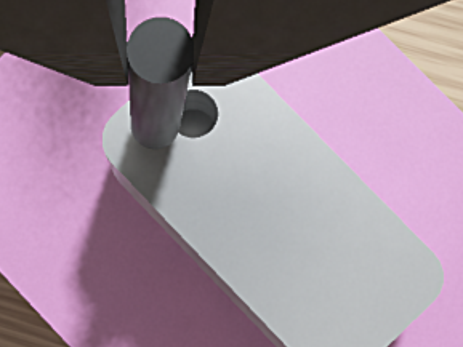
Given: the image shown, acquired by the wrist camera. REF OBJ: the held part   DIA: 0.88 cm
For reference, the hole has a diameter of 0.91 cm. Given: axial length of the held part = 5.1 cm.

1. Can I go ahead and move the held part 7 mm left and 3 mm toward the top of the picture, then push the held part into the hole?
No. That move goes the wrong way. Tilt the held part's top 3° left, pivoting on its tip. Shift the held part 7 mm right and 3 mm toward the top of the picture. Then guide it straight in.
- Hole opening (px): [193, 113]
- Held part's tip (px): [155, 125]
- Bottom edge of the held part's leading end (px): [155, 149]
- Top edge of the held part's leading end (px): [155, 101]
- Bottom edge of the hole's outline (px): [193, 138]
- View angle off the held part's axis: 11°
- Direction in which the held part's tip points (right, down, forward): [-0.02, 0.07, 1.00]
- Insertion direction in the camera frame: [0.03, 0.09, 1.00]
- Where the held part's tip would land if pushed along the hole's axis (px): [155, 128]
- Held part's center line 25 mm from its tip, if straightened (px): [150, 91]
